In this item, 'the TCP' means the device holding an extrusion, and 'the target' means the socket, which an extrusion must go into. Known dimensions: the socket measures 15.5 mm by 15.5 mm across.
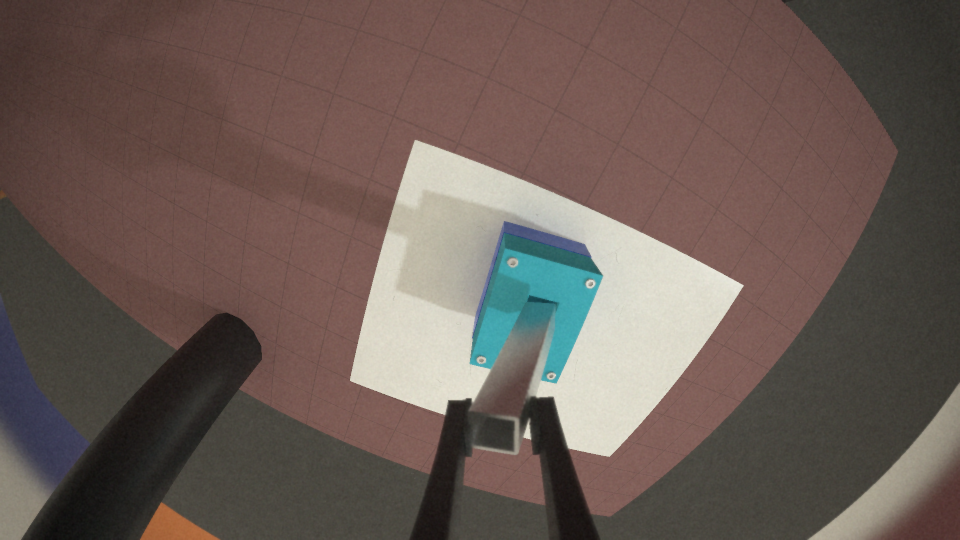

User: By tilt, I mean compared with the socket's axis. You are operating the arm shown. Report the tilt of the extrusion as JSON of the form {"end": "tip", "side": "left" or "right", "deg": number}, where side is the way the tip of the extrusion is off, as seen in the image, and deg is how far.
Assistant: {"end": "tip", "side": "right", "deg": 13.1}
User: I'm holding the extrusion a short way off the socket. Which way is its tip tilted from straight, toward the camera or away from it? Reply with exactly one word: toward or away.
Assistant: away
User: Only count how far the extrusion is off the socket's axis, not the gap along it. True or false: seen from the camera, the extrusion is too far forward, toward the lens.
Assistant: True
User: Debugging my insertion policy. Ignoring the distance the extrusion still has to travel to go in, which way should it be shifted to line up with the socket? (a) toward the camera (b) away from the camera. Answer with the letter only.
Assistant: b
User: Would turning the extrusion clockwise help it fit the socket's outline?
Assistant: Yes.
